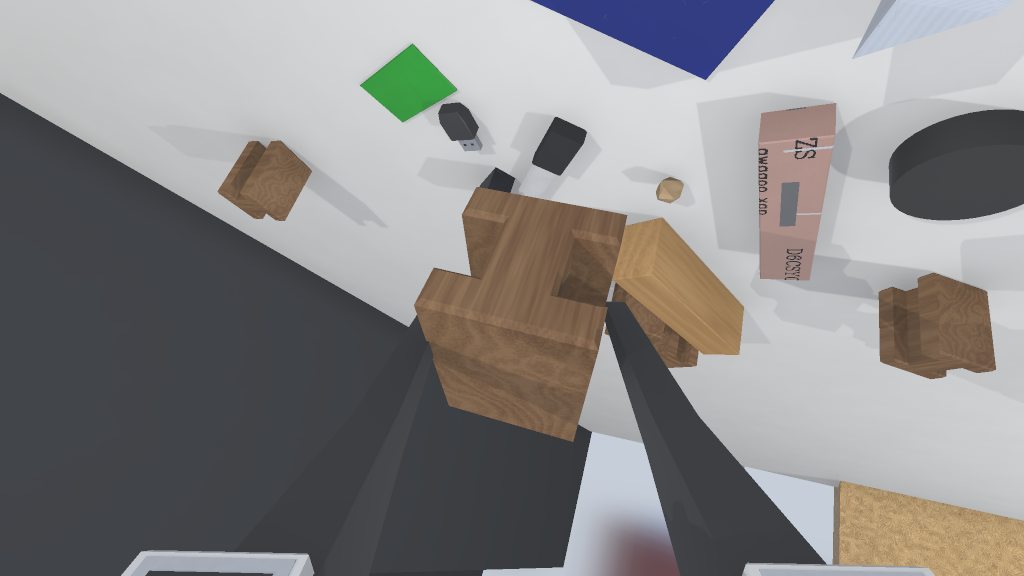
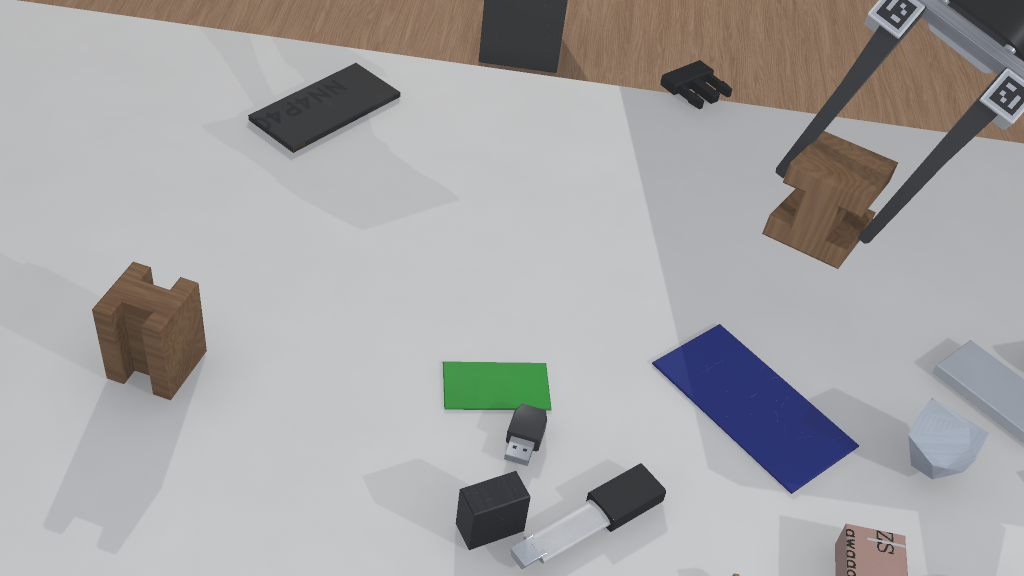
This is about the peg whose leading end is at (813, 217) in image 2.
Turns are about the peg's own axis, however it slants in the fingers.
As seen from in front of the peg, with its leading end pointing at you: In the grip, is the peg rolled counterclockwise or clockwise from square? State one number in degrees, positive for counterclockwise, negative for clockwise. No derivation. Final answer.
16

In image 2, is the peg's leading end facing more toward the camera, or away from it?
toward

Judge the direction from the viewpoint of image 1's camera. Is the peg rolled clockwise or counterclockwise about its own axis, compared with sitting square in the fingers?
clockwise

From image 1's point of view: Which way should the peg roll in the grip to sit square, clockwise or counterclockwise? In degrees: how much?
counterclockwise, 16°

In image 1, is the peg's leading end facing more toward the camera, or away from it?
away
